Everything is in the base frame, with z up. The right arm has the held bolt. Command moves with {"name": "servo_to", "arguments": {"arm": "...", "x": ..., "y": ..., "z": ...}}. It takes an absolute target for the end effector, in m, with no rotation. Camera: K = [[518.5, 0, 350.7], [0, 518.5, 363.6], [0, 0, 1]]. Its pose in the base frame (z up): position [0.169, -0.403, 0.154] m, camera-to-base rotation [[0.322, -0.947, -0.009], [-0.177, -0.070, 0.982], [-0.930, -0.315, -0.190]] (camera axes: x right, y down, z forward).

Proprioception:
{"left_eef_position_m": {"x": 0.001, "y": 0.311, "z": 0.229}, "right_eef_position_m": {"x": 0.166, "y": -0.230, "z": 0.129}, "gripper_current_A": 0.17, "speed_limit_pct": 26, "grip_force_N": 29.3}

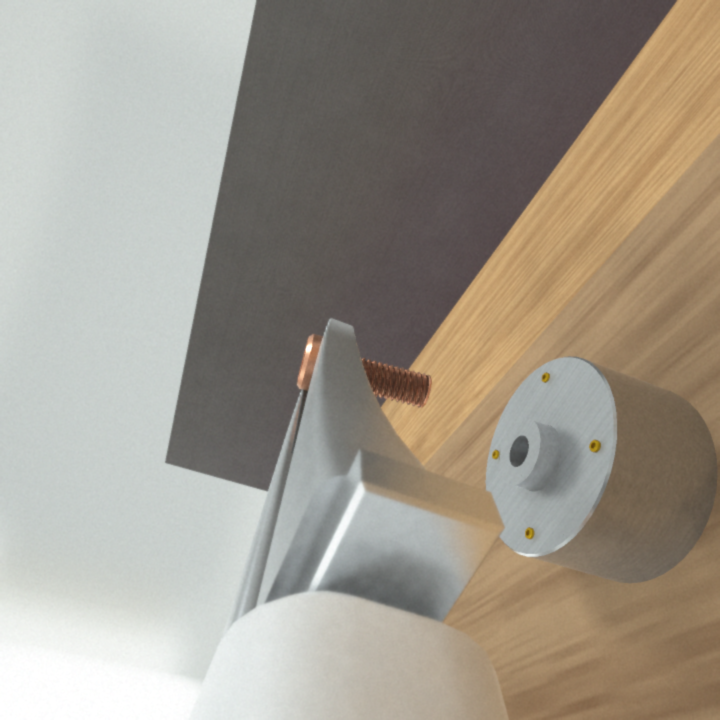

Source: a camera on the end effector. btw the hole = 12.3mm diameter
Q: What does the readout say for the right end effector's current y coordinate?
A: -0.230 m
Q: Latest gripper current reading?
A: 0.17 A
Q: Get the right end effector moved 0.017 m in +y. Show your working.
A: Now at {"x": 0.166, "y": -0.230, "z": 0.129}
Move by {"x": 0.000, "y": 0.017, "z": 0.000}
x: 0.166 + 0.000 = 0.166
y: -0.230 + 0.017 = -0.213
z: 0.129 + 0.000 = 0.129
Answer: {"name": "servo_to", "arguments": {"arm": "right", "x": 0.166, "y": -0.213, "z": 0.129}}
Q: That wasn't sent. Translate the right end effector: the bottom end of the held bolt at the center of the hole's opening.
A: {"name": "servo_to", "arguments": {"arm": "right", "x": 0.156, "y": -0.220, "z": 0.084}}
